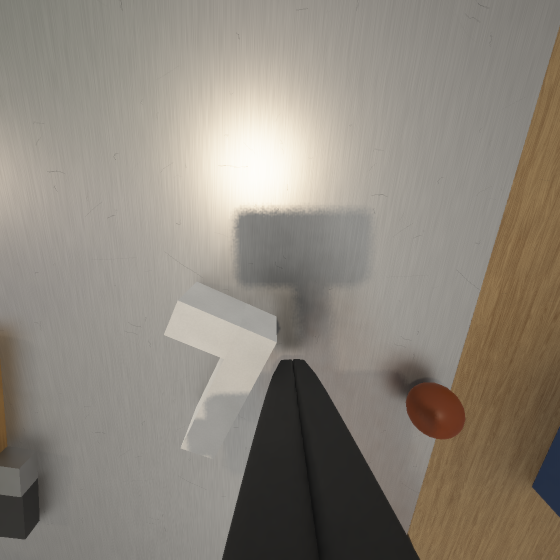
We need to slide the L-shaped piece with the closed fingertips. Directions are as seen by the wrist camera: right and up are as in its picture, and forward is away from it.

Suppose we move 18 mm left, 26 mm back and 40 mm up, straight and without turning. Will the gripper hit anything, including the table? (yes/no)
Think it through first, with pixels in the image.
Path of the gripper's tip: [292, 362] to [259, 297]
Height above the table: 8 mm to 21 mm
After 12 mm, a finger hits the L-shaped piece at [263, 365].
Answer: yes
